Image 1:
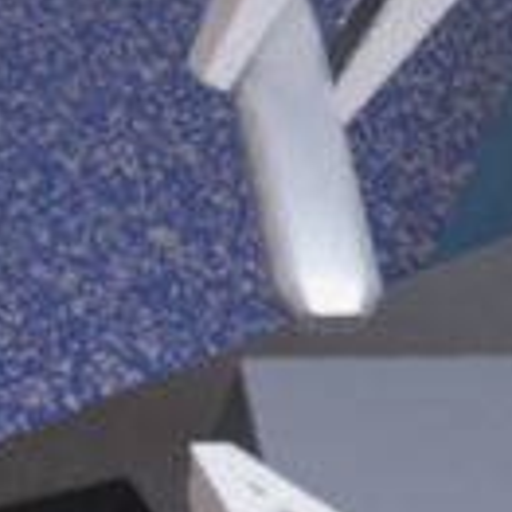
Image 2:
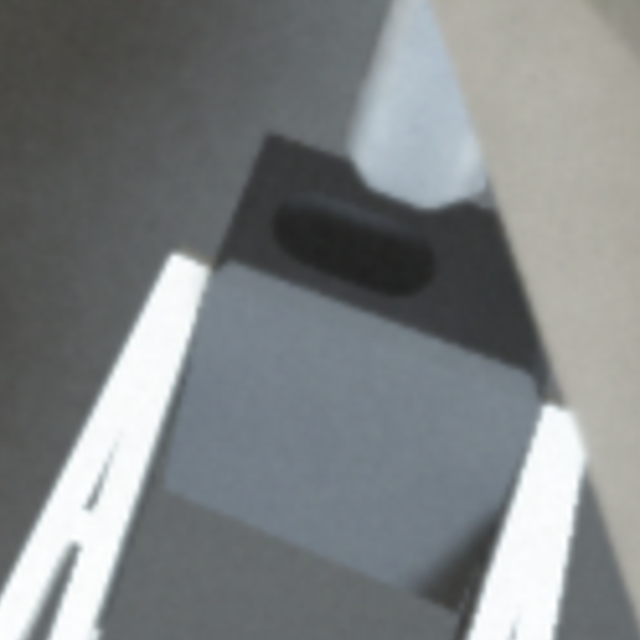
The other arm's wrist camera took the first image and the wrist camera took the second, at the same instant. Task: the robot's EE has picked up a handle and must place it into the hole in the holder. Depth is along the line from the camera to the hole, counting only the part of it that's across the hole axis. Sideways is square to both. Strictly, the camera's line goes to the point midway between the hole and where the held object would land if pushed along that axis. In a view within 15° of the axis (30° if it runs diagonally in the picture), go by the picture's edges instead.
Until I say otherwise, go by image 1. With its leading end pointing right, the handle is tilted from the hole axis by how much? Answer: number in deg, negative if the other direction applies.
-3
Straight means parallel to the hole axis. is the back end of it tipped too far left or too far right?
right
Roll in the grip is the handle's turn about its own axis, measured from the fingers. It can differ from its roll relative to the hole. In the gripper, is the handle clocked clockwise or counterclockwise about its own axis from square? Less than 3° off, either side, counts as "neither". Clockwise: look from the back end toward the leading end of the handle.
Clockwise
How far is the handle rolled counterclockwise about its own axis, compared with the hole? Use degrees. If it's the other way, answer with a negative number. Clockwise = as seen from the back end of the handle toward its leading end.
1
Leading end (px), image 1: [330, 321]
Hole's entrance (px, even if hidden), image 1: [324, 399]
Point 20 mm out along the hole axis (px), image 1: [288, 266]
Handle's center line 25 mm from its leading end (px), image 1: [297, 168]
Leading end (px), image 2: [403, 183]
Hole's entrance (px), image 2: [353, 244]
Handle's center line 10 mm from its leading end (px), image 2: [430, 111]
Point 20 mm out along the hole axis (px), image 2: [393, 100]
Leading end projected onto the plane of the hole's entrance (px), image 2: [381, 259]
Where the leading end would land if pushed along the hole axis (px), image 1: [351, 396]
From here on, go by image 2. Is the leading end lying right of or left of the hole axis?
Right
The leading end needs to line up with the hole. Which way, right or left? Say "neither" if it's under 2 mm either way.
Left
